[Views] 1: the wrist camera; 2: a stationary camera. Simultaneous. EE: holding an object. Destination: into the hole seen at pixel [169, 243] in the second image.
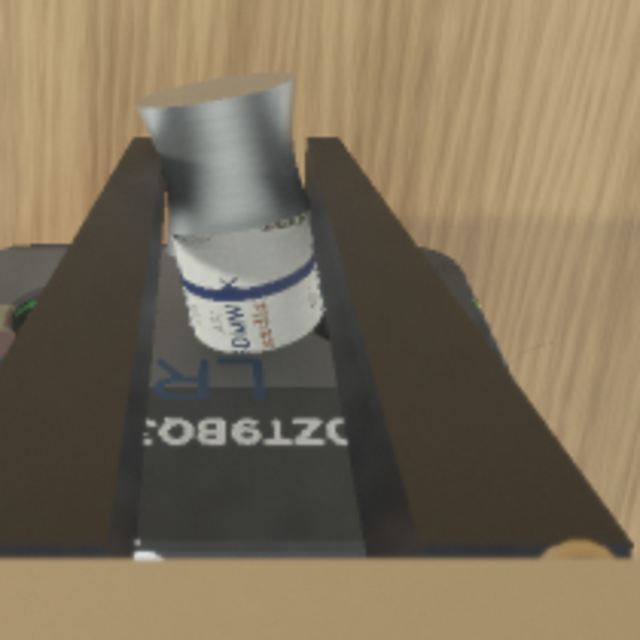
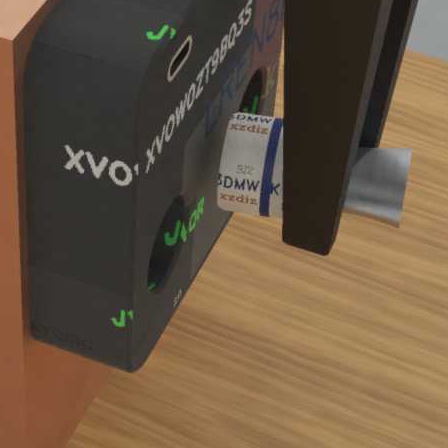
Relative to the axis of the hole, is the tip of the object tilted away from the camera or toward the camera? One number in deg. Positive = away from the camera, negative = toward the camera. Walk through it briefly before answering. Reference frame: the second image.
If it were straight, the object would be seen about 76° from end-on
It's seen about 83° from end-on
Its back end leans 83 - 76 = 7° away from the camera, so its tip points toward the camera
So: -7
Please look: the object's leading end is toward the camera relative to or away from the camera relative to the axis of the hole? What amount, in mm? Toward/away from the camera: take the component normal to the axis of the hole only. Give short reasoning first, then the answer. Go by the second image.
The second image: tip at (226, 160), hole at (169, 243)
The first image: tip at (258, 317), hole at (366, 313)
Let g be the gap along the axis, d the offset away from the second image's camera, and s the offset downward in the second image
s ≈ -17.7 mm
In the second image it looks 5.5 mm out along the axis: 0.97 g + 0.25 d + 0.01 s = 5.5
In the first image it looks -14.4 mm across the axis (right is positive): -0.82 d + 0.57 s = -14.4
Solving: g = 4.5 mm, d = 5.3 mm
So: Away, 5.3 mm
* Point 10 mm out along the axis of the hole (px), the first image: (369, 249)
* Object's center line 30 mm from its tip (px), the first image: (219, 110)
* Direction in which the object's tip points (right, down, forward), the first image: [0.18, 0.92, 0.34]
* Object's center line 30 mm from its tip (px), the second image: (389, 185)
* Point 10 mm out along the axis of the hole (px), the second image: (219, 259)
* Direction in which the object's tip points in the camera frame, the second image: [-0.97, -0.16, 0.20]
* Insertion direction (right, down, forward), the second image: [-0.90, -0.30, 0.31]
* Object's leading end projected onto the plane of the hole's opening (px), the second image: (204, 154)
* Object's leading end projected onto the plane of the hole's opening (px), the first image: (258, 346)
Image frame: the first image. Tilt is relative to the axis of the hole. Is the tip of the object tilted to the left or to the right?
The tip is tilted to the right.
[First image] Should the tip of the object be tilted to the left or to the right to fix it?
The tip should be tilted to the left.
